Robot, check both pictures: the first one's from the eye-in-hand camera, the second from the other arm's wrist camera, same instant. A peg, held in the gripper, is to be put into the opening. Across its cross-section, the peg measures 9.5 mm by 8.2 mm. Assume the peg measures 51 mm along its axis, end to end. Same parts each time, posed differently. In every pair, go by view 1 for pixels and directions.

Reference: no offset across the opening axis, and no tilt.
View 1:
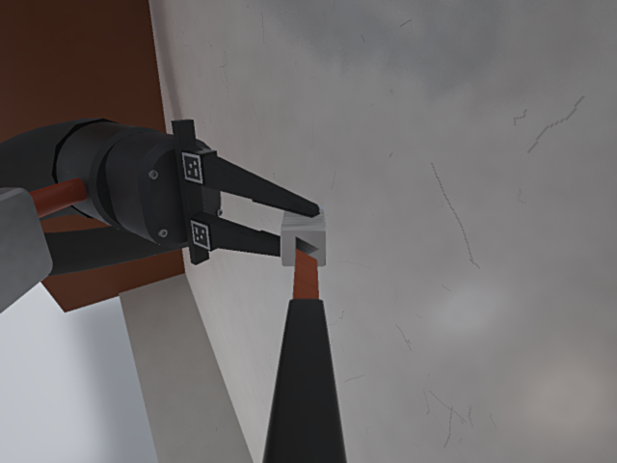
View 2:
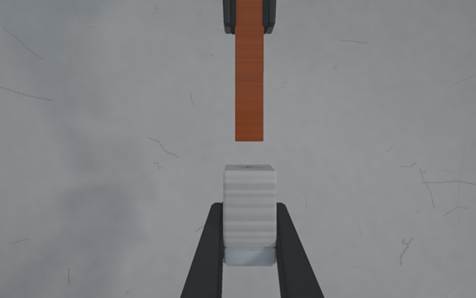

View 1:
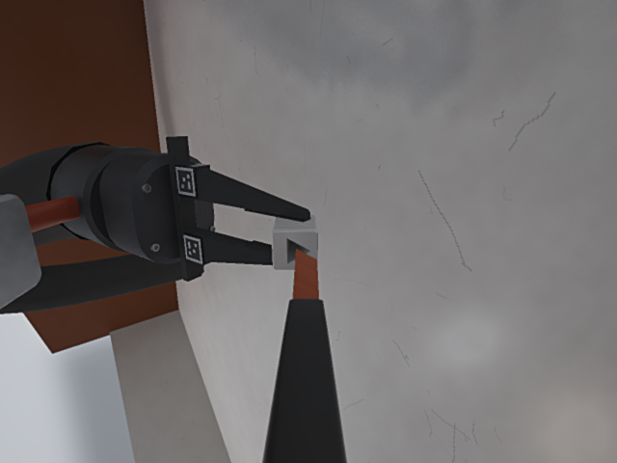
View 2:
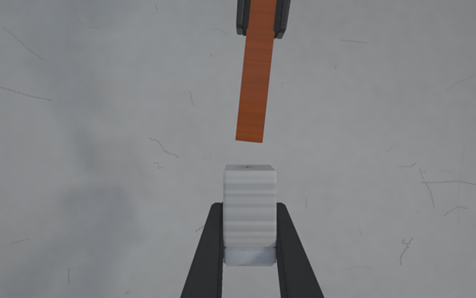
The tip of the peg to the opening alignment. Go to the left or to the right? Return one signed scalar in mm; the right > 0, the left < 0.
-3.3
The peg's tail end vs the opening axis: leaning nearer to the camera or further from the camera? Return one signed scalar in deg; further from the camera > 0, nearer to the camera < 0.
+6.0
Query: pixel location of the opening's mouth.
(295, 251)

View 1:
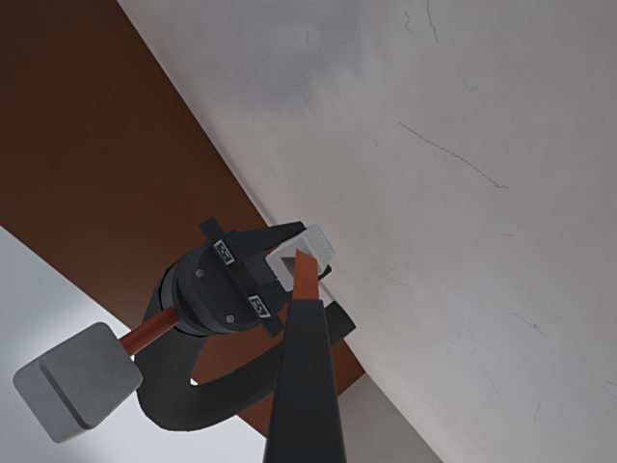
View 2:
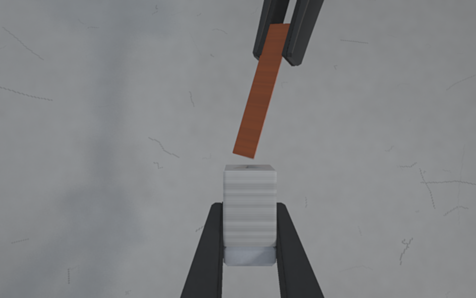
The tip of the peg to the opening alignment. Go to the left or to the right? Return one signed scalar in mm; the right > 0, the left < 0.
-4.7
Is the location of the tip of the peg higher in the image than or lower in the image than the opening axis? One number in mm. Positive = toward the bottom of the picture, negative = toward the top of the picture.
-3.9
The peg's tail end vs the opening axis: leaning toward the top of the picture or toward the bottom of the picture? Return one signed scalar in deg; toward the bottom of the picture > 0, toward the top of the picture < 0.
+9.6
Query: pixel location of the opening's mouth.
(293, 265)

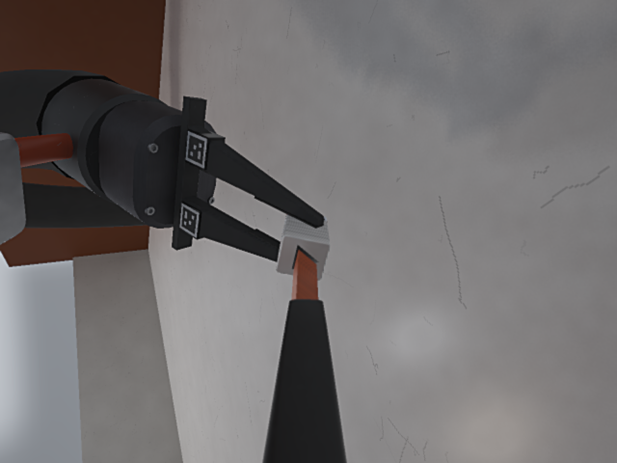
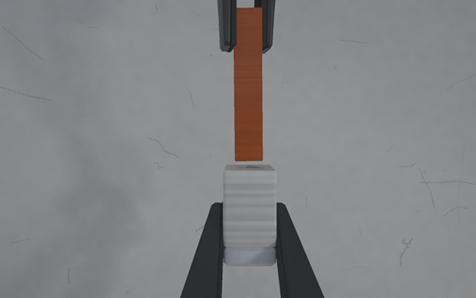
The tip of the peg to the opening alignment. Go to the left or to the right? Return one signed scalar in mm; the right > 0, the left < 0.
-0.1
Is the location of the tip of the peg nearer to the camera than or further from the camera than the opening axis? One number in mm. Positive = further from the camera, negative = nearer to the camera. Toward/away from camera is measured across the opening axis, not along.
-0.1
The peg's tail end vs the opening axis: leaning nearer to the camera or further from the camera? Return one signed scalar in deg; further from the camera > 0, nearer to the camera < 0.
-0.6
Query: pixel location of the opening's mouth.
(302, 258)
